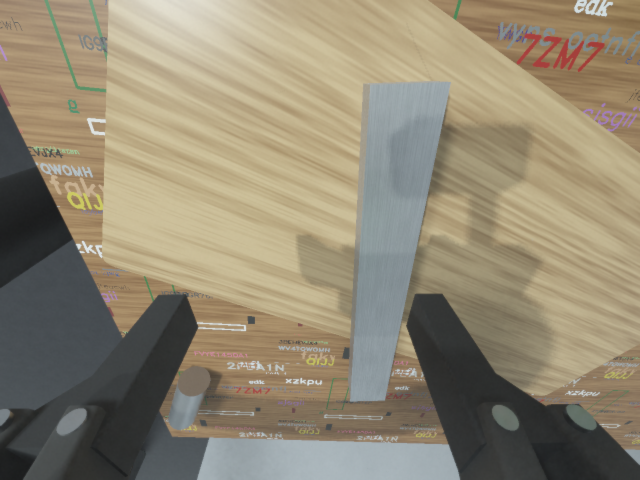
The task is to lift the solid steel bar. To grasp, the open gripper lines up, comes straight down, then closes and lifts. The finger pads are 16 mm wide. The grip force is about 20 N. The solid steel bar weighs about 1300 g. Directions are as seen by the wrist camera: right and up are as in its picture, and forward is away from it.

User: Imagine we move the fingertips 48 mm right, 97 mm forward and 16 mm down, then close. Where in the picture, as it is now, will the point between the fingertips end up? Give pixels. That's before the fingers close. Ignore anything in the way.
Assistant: (378, 296)

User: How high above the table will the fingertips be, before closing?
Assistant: 11 mm

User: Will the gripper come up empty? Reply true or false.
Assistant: false

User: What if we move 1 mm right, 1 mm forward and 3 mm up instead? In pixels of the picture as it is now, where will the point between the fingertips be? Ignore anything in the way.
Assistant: (303, 303)

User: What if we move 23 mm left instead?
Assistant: (235, 311)
